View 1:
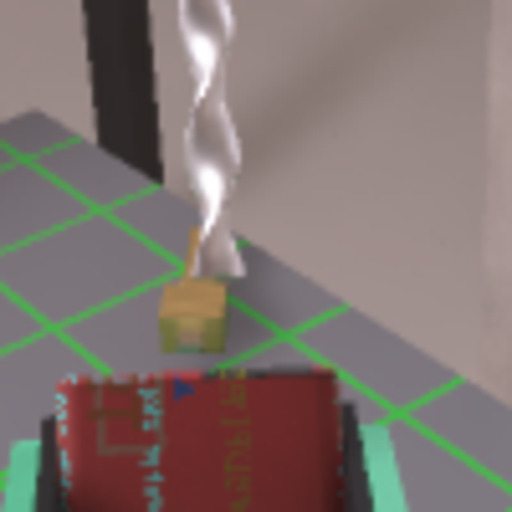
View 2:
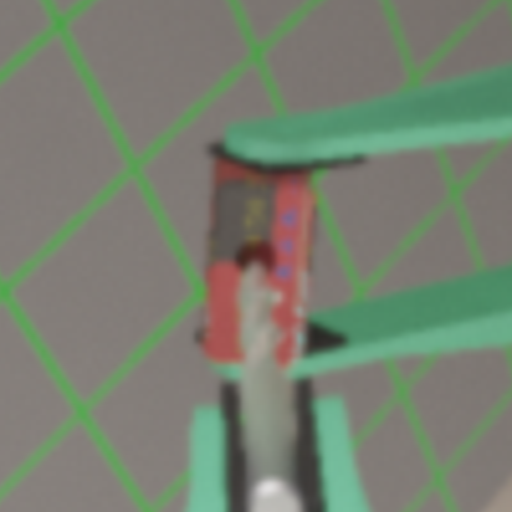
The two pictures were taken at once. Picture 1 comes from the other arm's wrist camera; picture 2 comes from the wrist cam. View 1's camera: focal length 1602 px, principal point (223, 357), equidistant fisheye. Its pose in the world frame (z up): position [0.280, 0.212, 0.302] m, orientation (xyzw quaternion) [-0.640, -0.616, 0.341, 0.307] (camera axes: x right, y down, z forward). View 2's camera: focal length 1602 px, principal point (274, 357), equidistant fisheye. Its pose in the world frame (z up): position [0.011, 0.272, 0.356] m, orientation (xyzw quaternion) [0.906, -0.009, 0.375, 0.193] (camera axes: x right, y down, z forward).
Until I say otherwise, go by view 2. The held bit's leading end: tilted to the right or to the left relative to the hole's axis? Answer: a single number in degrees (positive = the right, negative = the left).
0

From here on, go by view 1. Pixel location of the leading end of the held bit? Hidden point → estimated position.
(218, 277)

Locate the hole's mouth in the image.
(223, 376)

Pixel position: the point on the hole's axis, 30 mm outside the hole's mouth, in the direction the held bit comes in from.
(209, 73)

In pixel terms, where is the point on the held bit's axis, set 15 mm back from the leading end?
(211, 125)

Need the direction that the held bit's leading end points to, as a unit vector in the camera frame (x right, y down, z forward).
[0.05, 0.99, -0.11]

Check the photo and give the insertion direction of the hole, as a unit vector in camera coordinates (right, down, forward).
[0.05, 0.99, -0.11]

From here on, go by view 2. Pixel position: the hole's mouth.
(256, 258)

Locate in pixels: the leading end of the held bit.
(258, 281)

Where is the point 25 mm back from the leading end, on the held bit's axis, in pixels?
(263, 351)

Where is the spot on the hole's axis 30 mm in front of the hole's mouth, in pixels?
(262, 337)

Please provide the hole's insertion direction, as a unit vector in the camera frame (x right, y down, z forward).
[-0.03, -0.36, 0.93]

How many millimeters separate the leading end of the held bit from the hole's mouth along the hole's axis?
9.6 mm

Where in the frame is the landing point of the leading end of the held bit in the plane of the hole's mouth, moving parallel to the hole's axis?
(256, 258)

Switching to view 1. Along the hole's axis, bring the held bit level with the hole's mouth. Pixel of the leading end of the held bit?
(223, 376)

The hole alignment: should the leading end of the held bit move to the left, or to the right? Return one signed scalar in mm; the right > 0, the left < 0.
0.0
